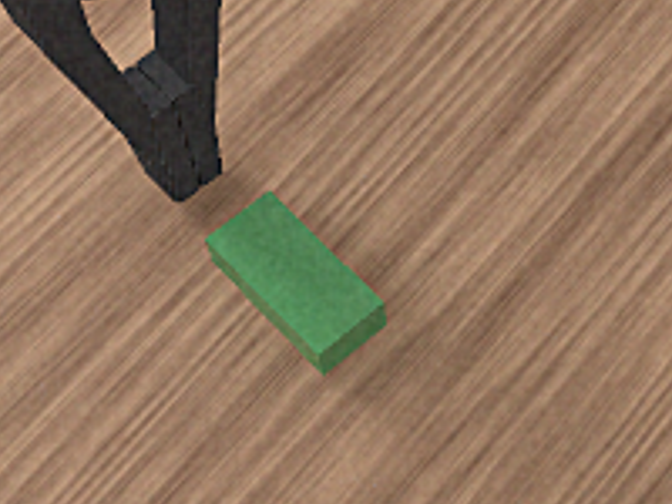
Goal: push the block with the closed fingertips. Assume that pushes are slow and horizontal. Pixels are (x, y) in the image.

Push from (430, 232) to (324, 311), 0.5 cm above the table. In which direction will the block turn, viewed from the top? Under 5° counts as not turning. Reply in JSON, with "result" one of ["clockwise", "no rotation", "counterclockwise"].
{"result": "clockwise"}
